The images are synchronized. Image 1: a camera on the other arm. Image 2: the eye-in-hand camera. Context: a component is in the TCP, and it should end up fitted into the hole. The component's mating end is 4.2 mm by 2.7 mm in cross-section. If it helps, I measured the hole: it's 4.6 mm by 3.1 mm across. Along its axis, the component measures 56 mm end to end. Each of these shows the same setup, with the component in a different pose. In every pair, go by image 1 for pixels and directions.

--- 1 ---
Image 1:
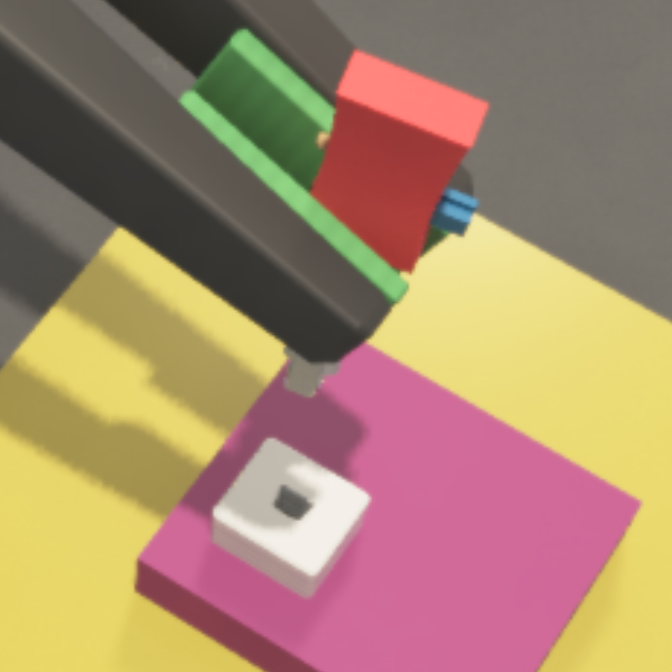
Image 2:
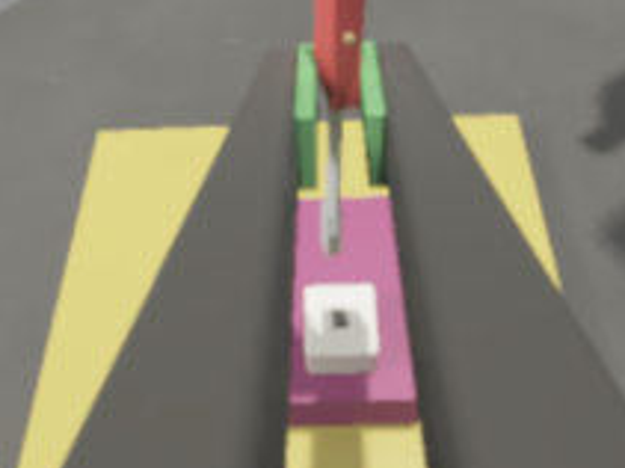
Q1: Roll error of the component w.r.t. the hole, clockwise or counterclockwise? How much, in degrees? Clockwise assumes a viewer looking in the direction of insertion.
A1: Counterclockwise, 12 degrees

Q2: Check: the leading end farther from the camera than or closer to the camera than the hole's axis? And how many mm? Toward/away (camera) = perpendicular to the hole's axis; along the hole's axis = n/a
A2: Farther, 1 mm

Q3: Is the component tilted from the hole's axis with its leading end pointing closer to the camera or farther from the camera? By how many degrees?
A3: Farther, 6 degrees

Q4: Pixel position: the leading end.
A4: [301, 383]

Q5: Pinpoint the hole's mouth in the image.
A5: [291, 504]

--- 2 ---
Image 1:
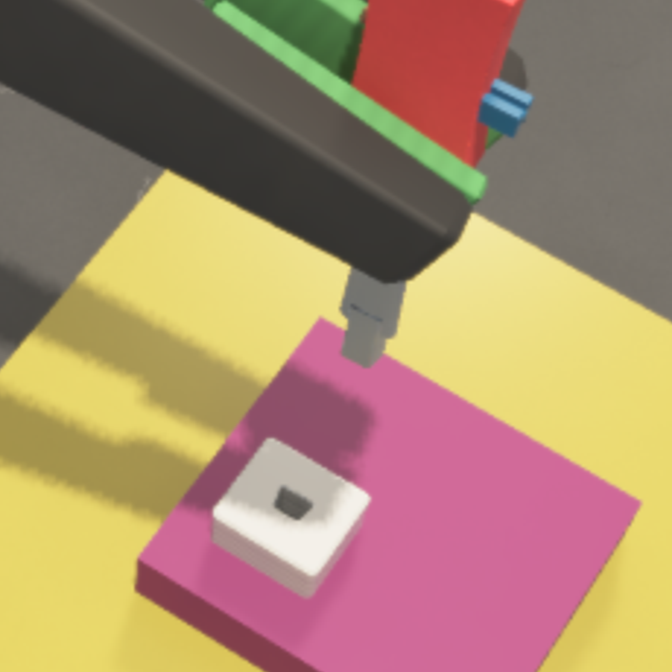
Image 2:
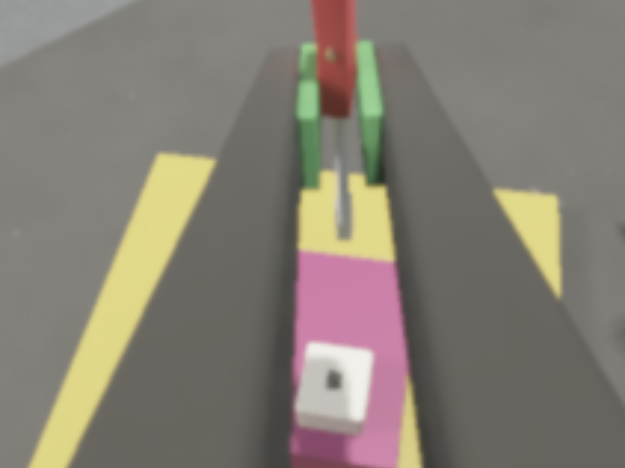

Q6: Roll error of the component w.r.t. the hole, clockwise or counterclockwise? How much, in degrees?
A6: Counterclockwise, 2 degrees

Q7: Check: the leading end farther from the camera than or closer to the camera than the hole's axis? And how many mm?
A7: Closer, 4 mm

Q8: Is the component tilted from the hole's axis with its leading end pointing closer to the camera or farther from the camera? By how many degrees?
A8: 0 degrees

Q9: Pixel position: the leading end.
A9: [360, 353]

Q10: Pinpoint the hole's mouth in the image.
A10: [291, 504]
